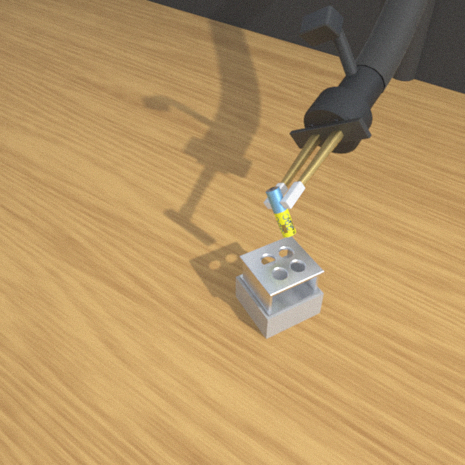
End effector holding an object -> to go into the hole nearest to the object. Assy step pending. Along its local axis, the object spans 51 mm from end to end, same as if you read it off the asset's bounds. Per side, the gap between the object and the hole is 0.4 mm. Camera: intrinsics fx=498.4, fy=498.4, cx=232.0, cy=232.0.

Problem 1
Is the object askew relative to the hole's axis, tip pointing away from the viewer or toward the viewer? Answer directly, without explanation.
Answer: toward
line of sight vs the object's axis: 69°
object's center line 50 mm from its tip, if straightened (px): (293, 195)
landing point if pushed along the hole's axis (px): (287, 251)
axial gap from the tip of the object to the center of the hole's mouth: 25 mm
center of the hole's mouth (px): (286, 252)
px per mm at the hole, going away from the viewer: 0.7

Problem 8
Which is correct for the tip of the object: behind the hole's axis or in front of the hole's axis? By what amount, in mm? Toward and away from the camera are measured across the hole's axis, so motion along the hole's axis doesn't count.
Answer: behind, 1 mm
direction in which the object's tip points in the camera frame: [0.37, 0.88, 0.31]
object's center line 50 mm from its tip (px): (272, 189)
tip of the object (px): (289, 234)
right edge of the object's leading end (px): (296, 232)
